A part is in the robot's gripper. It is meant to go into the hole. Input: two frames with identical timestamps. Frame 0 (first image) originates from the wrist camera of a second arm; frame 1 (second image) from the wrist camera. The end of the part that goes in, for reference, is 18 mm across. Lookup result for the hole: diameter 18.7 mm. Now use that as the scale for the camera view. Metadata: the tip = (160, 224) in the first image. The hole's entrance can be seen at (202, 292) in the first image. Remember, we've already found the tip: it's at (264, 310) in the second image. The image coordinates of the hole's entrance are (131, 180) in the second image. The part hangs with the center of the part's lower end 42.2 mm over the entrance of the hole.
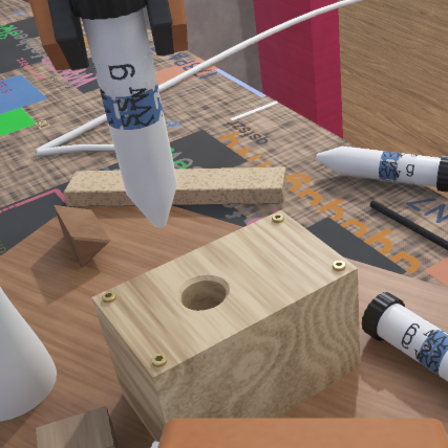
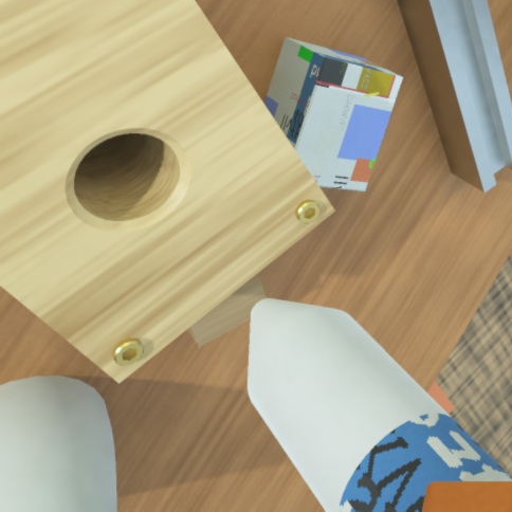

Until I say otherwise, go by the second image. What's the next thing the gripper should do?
Shift the part 8 mm left and 10 mm toward the top of the picture. Then guide it straight in.
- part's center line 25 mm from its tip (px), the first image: (146, 165)
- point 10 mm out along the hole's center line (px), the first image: (199, 273)
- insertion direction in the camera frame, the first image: [0.06, 0.80, 0.60]
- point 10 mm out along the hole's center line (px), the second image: (146, 199)
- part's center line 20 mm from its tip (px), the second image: (318, 376)
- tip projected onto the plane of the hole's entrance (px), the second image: (182, 212)
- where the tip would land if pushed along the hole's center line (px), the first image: (179, 309)
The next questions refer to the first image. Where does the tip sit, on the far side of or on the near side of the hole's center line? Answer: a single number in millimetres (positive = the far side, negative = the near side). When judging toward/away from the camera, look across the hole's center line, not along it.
-8
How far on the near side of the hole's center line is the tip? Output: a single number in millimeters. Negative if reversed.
8
